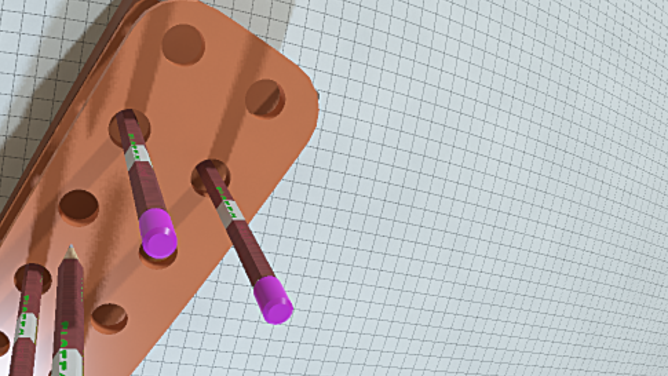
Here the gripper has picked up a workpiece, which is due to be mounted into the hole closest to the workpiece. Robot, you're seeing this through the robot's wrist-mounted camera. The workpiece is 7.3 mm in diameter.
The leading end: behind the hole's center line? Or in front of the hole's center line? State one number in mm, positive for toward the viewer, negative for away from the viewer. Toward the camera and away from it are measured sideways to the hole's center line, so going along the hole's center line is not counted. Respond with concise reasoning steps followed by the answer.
Leading end at (71, 245), hole at (78, 208)
Gap along the axis ≈ 27.3 mm
Pushed straight in, it lands at (71, 210)
Its miss has a component of 2.1 px away from the viewer
Scale that way ≈ 2.66 px/mm
Offset = 2.1 / 2.66 = 0.8 mm
Answer: -0.8
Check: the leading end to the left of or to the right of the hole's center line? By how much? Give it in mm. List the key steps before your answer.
Leading end at (71, 245), hole at (78, 208)
Gap along the axis ≈ 27.3 mm
Pushed straight in, it lands at (71, 210)
Its miss has a component of 7.0 px to the left
Scale that way ≈ 2.9 px/mm
Offset = 7.0 / 2.9 = 2.4 mm
Answer: 2.4 mm left
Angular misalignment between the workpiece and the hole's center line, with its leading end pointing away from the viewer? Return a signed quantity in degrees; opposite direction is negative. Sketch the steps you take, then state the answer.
If it were straight, the workpiece would be seen about 26° from end-on
It's seen about 26° from end-on
Its tail end leans 26 - 26 = 0°
Answer: 0
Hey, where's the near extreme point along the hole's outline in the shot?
(79, 189)
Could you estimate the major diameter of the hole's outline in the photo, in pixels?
41
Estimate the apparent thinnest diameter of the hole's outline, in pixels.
37
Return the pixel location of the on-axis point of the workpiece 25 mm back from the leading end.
(70, 285)
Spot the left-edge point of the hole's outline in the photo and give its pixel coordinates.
(58, 208)
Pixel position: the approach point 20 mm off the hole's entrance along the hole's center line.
(78, 233)
